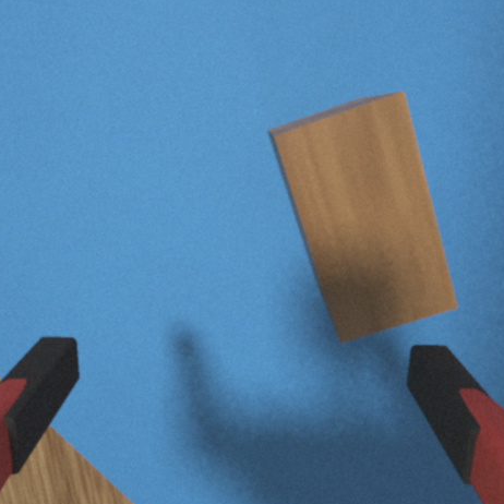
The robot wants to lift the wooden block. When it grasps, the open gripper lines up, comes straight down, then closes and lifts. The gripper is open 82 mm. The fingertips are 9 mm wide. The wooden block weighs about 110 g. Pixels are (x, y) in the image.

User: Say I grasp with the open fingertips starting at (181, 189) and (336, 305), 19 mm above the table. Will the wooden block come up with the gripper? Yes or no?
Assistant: No
